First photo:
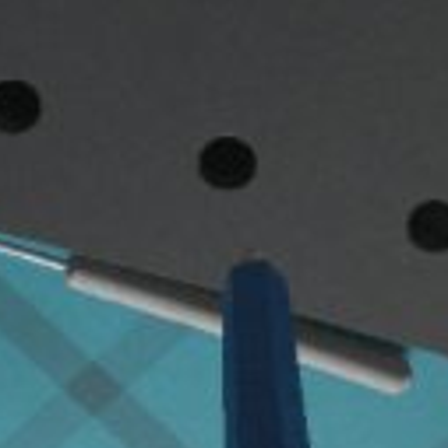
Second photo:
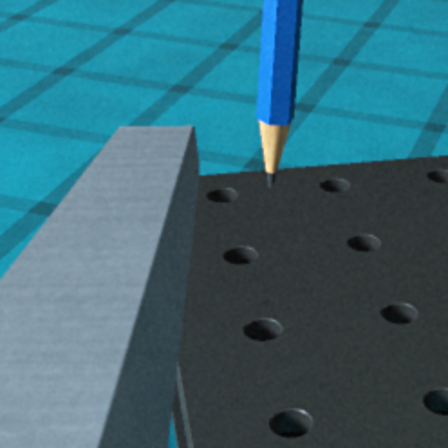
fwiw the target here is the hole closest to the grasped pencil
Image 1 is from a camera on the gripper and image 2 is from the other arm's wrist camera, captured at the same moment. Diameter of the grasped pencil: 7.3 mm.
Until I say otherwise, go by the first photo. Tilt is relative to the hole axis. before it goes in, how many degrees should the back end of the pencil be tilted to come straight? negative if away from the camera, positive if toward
-3.2°
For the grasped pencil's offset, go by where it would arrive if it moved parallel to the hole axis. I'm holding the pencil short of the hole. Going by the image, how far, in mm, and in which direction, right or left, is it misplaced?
3.4 mm, right
